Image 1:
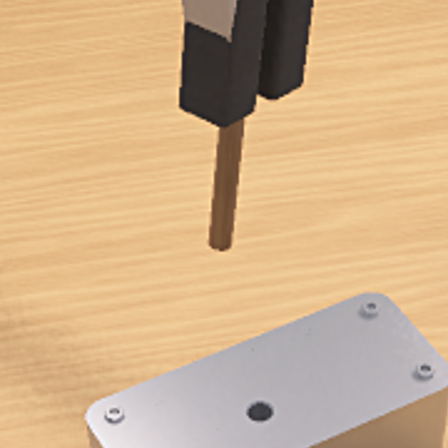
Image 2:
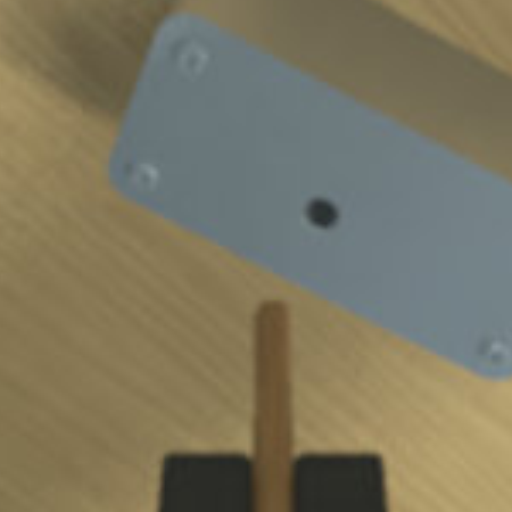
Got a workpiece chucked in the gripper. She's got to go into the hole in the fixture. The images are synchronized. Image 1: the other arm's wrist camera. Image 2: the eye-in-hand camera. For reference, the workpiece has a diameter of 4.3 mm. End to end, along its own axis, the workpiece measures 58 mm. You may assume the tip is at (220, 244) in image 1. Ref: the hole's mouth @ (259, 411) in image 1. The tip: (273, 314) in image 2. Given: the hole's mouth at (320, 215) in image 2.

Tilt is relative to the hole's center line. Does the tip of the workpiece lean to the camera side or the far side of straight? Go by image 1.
It leans to the camera side, by 10°.
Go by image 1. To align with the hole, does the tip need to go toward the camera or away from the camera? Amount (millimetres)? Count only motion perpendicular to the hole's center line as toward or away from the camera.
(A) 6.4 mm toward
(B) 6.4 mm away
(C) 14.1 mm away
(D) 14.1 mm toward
A
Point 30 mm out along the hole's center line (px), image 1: (258, 297)
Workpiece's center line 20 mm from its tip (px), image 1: (230, 140)
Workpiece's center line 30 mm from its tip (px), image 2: (273, 485)
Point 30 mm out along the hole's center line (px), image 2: (278, 340)
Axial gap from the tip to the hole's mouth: 36.9 mm
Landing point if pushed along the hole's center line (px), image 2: (327, 158)
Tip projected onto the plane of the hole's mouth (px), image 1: (225, 388)
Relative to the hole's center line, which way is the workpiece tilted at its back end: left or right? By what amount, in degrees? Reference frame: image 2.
Right, 11 deg
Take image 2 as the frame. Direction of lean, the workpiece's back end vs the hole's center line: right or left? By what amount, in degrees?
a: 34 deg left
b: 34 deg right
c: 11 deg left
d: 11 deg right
d
